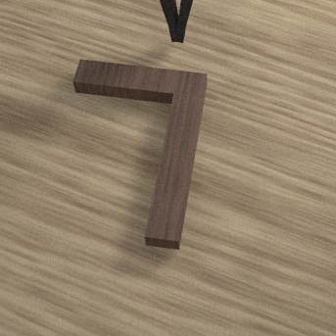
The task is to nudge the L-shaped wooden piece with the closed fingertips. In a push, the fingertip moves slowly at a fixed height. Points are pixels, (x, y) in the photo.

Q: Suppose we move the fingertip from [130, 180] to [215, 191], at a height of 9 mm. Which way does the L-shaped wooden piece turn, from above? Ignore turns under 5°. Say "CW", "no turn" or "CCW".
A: CCW
